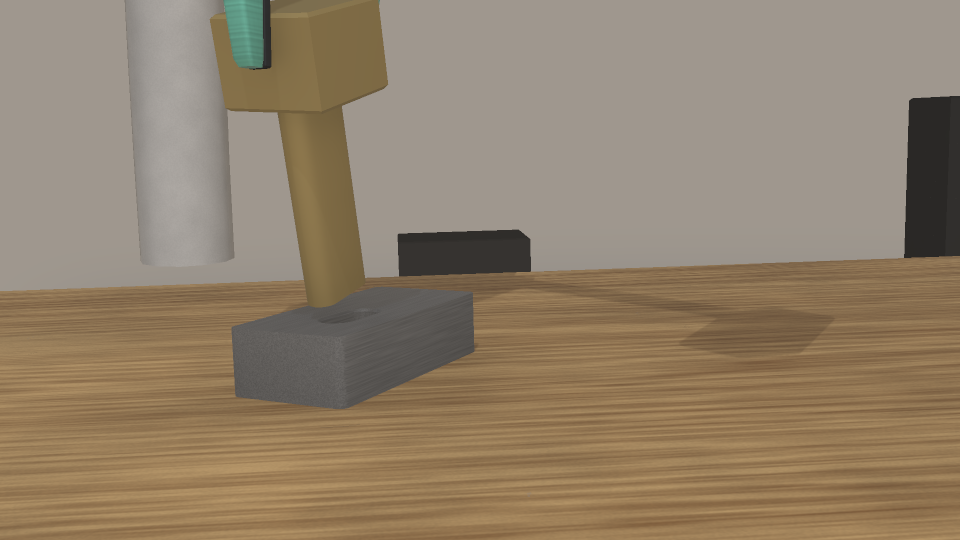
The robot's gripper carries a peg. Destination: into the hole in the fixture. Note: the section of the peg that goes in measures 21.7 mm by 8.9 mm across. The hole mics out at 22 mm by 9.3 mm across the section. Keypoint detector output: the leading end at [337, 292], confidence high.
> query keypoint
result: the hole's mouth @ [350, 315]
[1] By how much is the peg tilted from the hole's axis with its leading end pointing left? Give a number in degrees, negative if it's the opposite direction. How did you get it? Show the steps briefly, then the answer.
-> Leading end at [337, 292]
50 mm back along its center line: [311, 117]
If it were straight, that would be at [329, 111]
The difference has a component of 17.3 px left
At about 3.77 px/mm, that's 17.3 / 3.77 = 4.6 mm
Its top leans asin(4.6 / 50) = 5° that way, so its leading end points right
Final answer: -5
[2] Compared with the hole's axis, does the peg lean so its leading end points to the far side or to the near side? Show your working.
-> If it were straight, the peg would be seen about 81° from end-on
It's seen about 69° from end-on
Its top leans 81 - 69 = 12° to the near side, so its leading end points to the far side
Final answer: Far side
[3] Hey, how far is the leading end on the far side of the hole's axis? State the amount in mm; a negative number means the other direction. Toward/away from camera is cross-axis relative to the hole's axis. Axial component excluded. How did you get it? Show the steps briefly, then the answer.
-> Leading end at [337, 292], hole at [350, 315]
Gap along the axis ≈ 6.4 mm
Pushed straight in, it lands at [338, 314]
Its miss has a component of 1.5 px to the far side
Scale that way ≈ 0.63 px/mm
Offset = 1.5 / 0.63 = 2.4 mm
Final answer: +2.4
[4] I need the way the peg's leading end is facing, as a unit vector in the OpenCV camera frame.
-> [0.09, 0.93, 0.36]
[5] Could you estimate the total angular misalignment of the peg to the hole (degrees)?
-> 14 degrees
